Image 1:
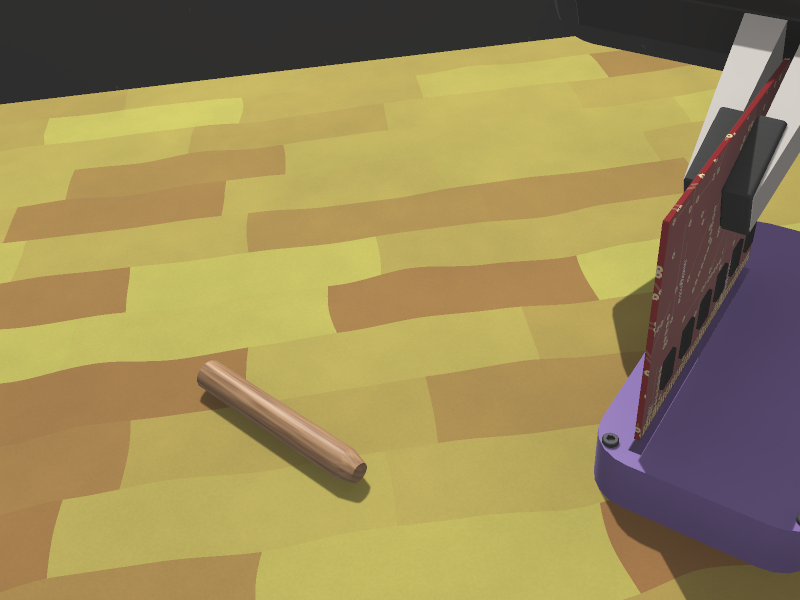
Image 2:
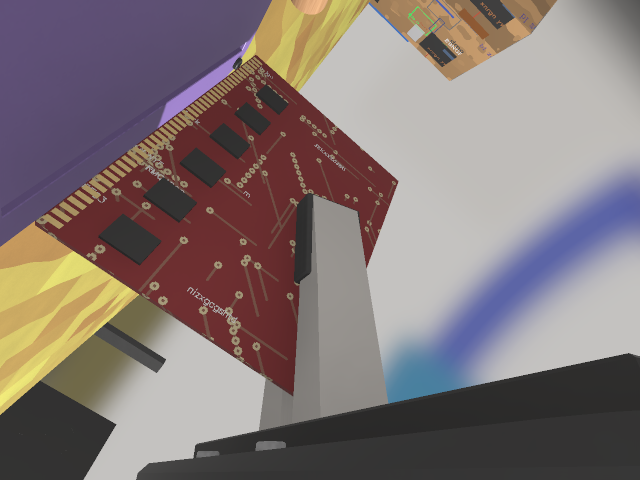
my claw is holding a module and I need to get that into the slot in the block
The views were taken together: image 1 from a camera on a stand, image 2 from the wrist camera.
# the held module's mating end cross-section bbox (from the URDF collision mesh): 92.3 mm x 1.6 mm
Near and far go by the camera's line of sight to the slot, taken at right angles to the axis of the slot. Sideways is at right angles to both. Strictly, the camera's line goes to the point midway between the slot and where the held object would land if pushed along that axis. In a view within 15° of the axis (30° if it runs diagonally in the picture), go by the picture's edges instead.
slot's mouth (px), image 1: [696, 349]
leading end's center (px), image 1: [697, 339]
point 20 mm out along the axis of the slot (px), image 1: [705, 297]
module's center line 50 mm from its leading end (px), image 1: [722, 196]
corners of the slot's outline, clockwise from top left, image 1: [739, 266], [749, 269], [641, 453], [629, 448]
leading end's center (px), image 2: [177, 114]
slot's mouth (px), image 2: [160, 104]
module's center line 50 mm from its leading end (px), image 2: [317, 227]
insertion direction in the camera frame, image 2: [-0.77, -0.60, -0.21]
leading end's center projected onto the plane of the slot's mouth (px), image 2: [162, 103]
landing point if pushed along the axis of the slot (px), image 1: [695, 350]
